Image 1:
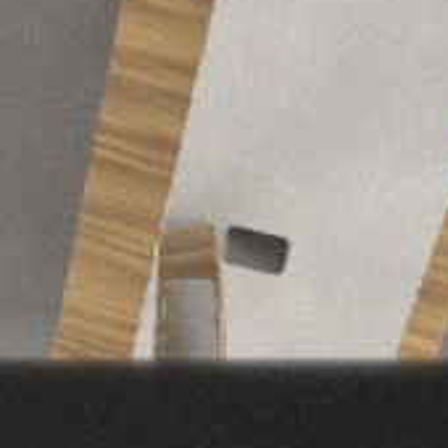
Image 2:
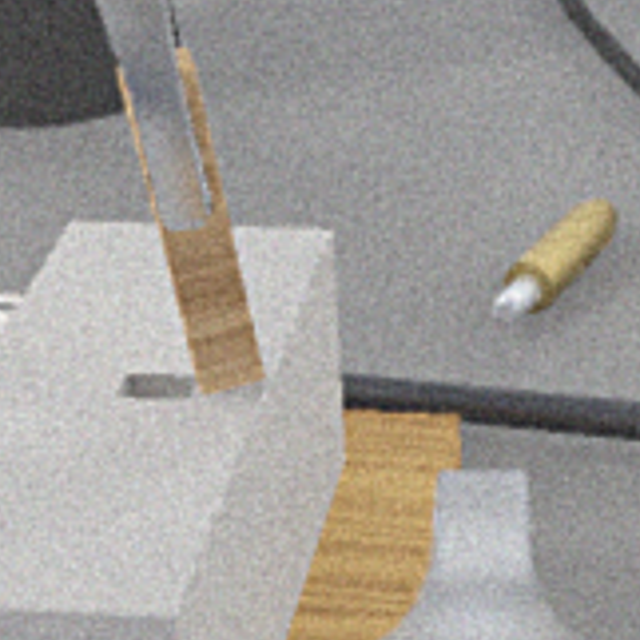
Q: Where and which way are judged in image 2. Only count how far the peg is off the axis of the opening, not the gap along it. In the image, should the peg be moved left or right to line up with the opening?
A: Left
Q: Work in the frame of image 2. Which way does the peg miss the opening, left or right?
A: right
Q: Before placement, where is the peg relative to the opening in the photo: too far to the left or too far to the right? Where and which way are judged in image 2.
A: It's too far to the right.
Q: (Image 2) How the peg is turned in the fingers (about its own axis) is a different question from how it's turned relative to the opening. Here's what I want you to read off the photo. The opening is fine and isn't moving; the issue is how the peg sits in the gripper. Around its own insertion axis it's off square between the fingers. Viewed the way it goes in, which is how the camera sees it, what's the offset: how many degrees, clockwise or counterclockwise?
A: 10.8 degrees counterclockwise
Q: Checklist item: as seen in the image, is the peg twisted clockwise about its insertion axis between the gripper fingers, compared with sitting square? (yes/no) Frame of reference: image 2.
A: No
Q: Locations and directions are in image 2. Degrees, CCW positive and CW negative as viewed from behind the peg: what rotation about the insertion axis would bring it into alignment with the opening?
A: -23.1°
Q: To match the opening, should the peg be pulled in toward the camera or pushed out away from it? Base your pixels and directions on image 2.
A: Pushed out
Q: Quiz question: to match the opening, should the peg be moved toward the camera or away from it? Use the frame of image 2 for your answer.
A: Away from it
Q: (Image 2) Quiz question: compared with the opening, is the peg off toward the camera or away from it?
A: Toward it
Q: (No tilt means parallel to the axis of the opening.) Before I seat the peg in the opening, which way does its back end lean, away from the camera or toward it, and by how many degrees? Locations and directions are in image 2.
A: Toward the camera, by 8.7 degrees.
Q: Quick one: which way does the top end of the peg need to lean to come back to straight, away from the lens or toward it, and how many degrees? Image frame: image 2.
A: Away from the lens, 8.7°
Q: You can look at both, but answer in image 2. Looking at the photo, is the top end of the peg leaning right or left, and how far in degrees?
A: Left, 7.4°
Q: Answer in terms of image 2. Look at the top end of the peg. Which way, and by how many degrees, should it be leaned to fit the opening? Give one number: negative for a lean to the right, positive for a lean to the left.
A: -7.4°
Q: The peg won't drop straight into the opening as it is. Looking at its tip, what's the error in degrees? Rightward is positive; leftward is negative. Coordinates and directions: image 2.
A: +7.4°
